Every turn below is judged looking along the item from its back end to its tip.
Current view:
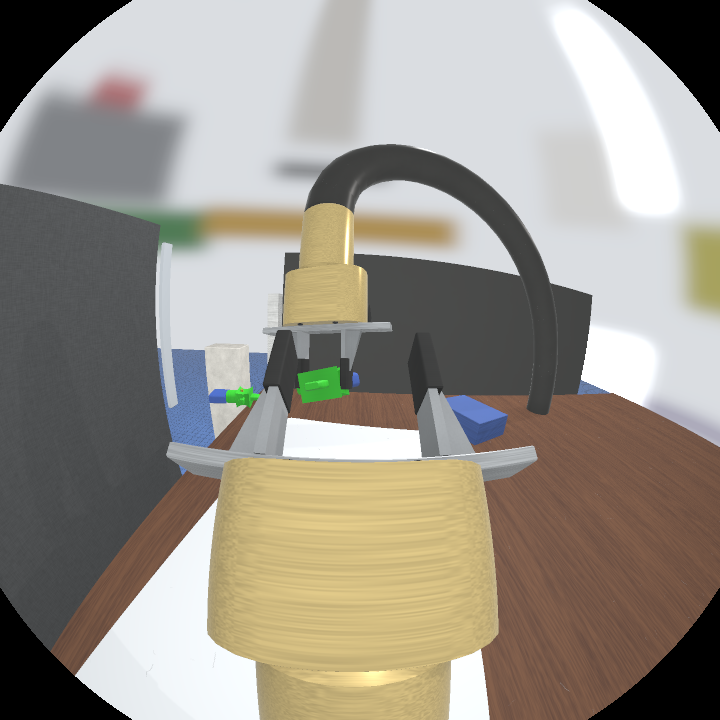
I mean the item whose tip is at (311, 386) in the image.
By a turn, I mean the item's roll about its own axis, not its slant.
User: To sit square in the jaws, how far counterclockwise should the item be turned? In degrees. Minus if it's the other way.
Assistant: +10.8
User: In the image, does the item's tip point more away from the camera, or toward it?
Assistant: Toward
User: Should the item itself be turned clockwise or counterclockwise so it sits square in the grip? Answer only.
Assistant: Counterclockwise
